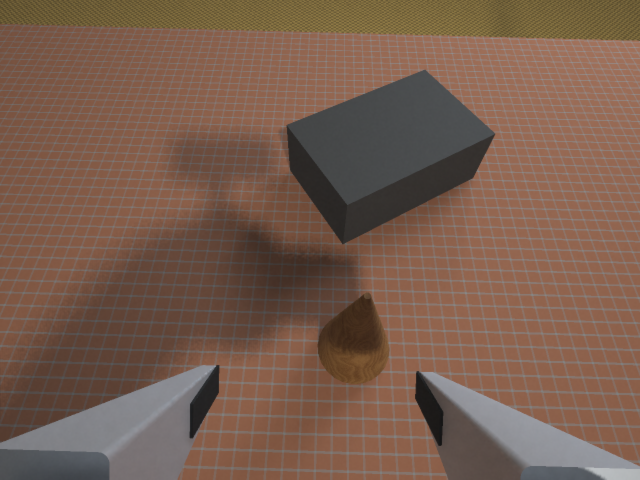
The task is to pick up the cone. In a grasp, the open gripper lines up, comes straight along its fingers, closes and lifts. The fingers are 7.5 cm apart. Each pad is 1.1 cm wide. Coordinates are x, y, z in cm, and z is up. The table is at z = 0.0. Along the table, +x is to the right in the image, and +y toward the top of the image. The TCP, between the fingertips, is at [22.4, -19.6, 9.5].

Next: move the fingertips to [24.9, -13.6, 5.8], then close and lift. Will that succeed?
Yes.

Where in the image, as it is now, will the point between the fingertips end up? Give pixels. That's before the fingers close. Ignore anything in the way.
[363, 281]

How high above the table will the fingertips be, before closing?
5.8 cm

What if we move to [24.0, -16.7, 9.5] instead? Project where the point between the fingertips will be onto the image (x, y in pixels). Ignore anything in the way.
[355, 310]
